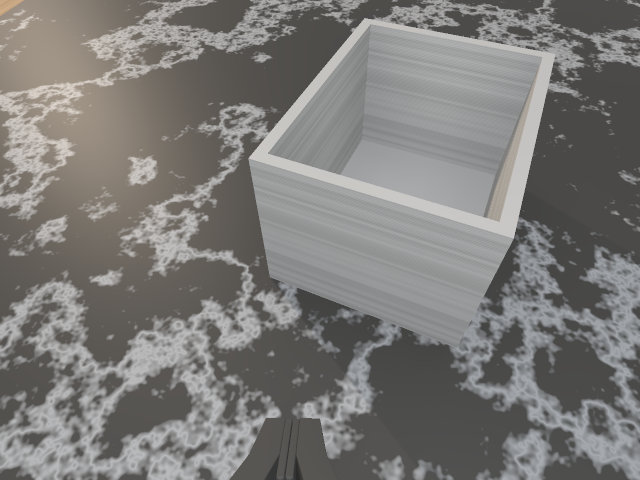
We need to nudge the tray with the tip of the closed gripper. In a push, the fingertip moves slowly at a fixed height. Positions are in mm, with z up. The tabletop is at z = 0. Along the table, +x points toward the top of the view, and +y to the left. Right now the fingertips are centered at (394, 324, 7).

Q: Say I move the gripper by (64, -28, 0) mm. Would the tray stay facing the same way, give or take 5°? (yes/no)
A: yes
